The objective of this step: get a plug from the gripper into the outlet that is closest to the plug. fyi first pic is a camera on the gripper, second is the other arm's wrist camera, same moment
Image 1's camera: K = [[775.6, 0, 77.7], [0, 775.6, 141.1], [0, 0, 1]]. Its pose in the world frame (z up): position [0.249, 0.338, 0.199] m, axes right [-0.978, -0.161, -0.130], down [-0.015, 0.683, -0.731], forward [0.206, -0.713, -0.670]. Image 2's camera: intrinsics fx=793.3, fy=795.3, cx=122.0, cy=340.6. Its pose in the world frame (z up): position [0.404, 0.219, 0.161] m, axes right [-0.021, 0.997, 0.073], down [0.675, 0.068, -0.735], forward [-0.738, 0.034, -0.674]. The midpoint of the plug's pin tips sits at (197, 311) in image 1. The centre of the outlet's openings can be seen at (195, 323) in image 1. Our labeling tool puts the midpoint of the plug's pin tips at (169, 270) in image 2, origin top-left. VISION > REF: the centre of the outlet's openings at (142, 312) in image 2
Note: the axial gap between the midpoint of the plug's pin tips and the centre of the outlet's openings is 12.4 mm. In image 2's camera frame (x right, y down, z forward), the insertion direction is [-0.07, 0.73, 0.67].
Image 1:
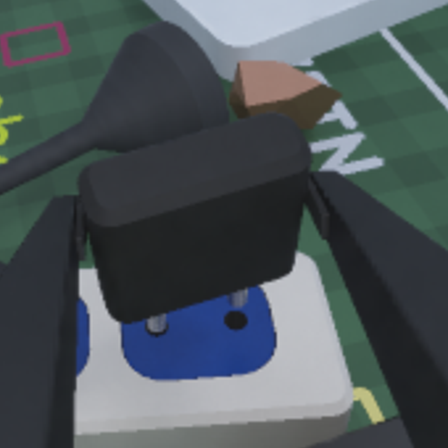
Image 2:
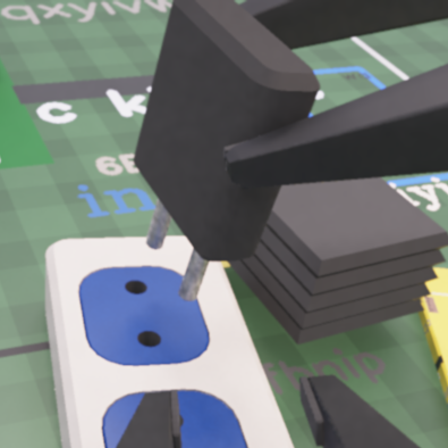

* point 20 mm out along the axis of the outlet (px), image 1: (193, 272)
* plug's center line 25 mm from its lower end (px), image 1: (195, 254)
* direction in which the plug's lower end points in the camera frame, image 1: [0.13, 0.63, 0.77]
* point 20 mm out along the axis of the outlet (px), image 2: (150, 243)
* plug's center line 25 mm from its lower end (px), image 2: (199, 176)
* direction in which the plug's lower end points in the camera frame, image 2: [-0.21, 0.73, 0.65]
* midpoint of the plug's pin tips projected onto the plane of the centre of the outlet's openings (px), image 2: (163, 311)
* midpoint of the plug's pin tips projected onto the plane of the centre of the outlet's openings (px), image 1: (198, 342)
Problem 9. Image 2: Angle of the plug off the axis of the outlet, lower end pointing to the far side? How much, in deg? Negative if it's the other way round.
-2
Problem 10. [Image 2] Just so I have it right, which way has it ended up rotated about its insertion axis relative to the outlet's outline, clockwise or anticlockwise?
Anticlockwise
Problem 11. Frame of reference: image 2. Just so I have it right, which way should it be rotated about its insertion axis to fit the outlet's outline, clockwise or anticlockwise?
Clockwise
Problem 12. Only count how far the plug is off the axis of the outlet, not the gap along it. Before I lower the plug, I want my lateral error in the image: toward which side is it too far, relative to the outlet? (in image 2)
The right.
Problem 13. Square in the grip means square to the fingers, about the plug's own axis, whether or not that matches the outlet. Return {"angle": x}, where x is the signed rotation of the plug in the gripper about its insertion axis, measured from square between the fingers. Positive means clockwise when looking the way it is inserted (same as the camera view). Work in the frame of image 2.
{"angle": -13}
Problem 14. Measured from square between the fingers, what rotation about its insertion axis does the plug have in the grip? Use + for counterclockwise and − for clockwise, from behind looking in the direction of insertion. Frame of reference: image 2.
13°
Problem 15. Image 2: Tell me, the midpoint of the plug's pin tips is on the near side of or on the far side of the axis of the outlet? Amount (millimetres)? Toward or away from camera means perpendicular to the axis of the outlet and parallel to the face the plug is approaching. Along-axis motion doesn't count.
1.3 mm to the far side
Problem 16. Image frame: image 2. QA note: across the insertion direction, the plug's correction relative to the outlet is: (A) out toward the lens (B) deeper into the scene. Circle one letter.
A
